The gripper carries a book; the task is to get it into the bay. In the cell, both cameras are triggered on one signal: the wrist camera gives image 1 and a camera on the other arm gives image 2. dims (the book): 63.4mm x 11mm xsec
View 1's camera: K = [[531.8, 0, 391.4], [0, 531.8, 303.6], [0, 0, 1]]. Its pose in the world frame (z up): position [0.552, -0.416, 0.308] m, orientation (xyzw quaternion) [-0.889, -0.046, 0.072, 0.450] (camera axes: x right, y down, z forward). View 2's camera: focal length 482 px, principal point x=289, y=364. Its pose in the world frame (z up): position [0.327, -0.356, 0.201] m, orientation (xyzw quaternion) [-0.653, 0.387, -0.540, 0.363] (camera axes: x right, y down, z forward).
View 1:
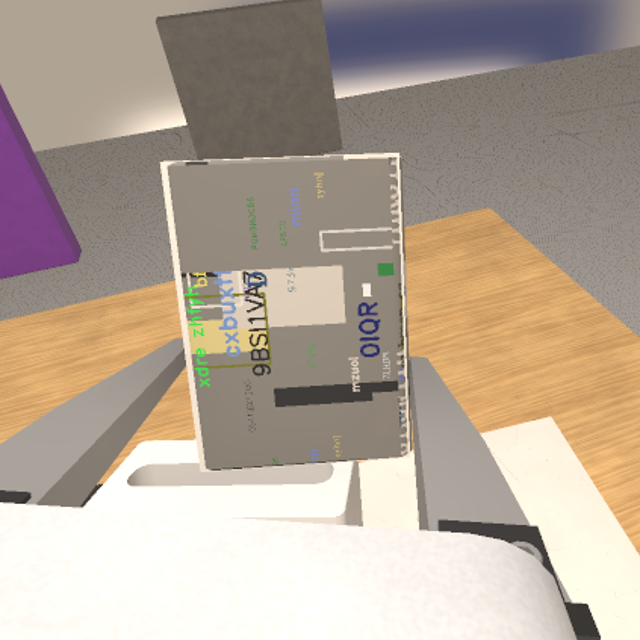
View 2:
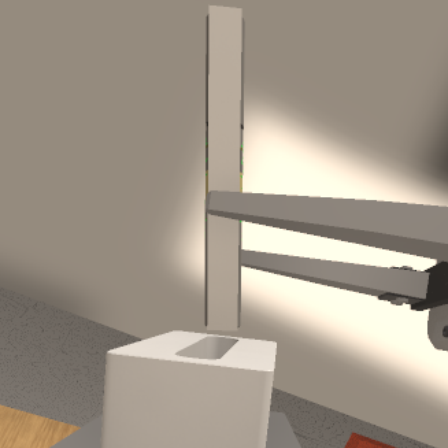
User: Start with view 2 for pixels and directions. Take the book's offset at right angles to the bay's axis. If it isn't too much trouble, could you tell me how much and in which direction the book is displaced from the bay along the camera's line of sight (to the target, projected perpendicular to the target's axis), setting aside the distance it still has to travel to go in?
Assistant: 25.1 mm away from the camera

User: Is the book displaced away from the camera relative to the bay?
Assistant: Yes

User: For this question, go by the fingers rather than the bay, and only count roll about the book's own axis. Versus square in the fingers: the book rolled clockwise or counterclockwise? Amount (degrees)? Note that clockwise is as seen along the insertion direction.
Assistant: counterclockwise, 3°

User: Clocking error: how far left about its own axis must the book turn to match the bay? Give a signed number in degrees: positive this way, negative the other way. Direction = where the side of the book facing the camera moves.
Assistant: 6
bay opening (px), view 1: x=230, y=473
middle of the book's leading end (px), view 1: x=309, y=457
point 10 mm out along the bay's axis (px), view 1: x=226, y=445
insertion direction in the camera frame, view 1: [0.04, 0.95, 0.30]
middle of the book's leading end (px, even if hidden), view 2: x=223, y=324
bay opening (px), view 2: x=212, y=345
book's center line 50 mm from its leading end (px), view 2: x=225, y=181
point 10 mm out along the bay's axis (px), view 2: x=215, y=313
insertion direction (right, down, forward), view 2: [-0.12, 0.98, 0.13]
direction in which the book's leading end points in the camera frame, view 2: [-0.03, 0.99, 0.14]
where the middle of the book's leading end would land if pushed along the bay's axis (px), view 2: x=222, y=338
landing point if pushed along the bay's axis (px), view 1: x=310, y=472

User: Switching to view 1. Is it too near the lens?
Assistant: Yes
